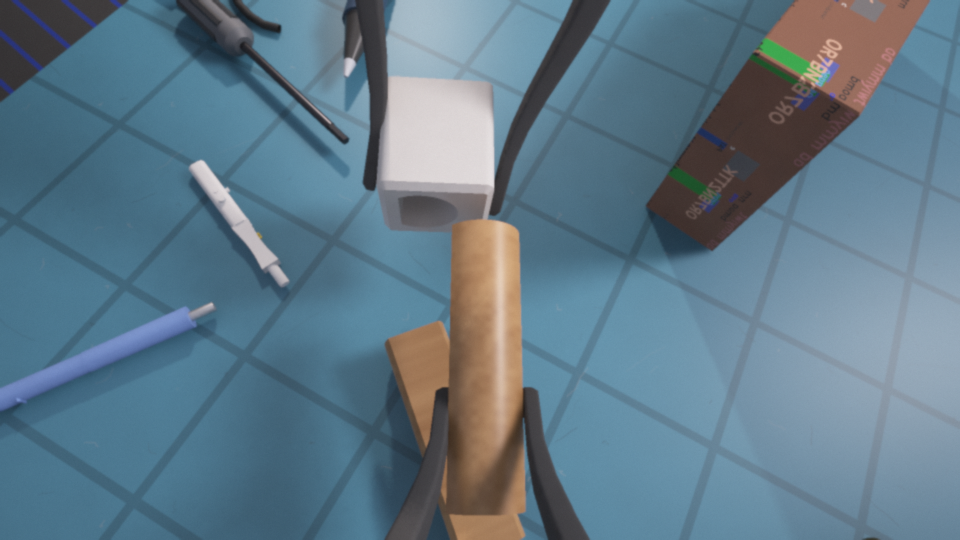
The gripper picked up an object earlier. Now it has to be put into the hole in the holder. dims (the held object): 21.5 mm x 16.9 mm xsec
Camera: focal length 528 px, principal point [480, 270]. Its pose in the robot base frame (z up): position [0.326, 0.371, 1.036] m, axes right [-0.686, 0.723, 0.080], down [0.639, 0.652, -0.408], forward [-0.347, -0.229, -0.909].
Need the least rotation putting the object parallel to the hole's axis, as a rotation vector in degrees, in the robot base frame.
[0, 0, 0]
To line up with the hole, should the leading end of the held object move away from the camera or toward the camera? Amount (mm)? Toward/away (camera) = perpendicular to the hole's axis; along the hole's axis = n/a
away, 5.4 mm
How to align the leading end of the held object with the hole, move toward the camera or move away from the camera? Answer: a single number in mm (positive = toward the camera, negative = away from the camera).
-5.4
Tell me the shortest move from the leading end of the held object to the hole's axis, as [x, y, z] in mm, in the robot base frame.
[11.7, -12.9, -5.7]
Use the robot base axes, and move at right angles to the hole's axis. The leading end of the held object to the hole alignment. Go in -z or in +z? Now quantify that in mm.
-z, 5.7 mm
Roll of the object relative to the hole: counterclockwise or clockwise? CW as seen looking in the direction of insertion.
counterclockwise
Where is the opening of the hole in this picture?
[421, 212]
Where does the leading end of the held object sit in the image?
[481, 235]
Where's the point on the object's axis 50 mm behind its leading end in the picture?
[480, 417]
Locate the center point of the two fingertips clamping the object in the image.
[486, 393]
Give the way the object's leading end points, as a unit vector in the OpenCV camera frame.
[0.00, -0.95, 0.33]
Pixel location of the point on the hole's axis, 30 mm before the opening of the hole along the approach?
[417, 310]
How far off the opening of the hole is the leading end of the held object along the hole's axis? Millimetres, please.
9.2 mm
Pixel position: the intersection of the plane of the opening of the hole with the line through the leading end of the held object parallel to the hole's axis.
[481, 206]
